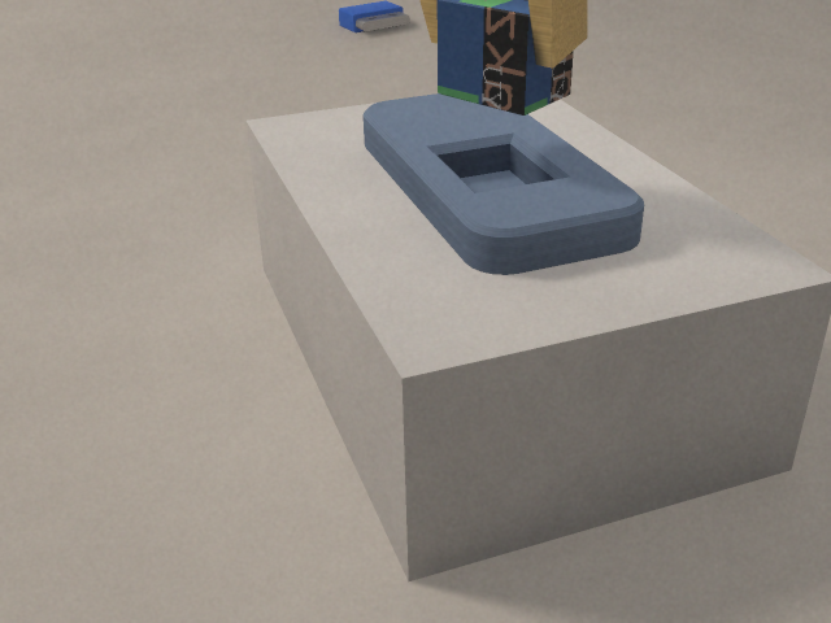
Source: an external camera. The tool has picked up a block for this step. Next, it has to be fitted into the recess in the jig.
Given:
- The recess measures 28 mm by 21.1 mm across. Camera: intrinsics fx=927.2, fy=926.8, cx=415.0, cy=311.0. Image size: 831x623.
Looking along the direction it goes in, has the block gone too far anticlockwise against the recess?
Yes

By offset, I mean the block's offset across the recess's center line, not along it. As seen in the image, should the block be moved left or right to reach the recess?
Left
